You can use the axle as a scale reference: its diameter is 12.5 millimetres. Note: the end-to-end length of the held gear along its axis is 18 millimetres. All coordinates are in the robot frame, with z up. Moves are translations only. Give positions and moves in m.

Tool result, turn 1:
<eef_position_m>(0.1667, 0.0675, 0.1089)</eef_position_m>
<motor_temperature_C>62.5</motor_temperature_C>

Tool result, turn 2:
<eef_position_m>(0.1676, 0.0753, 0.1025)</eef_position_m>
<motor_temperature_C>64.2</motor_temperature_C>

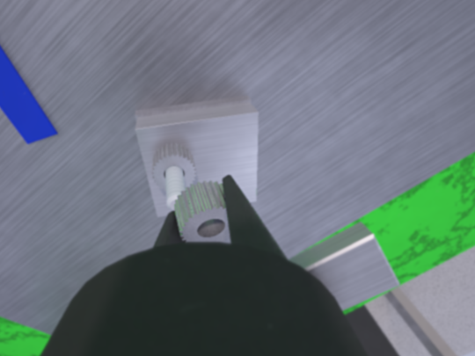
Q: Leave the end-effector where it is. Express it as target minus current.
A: (0.0000, 0.0000, 0.0000)
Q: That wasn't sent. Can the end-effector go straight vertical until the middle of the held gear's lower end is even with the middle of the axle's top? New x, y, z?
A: (0.1676, 0.0753, 0.0896)
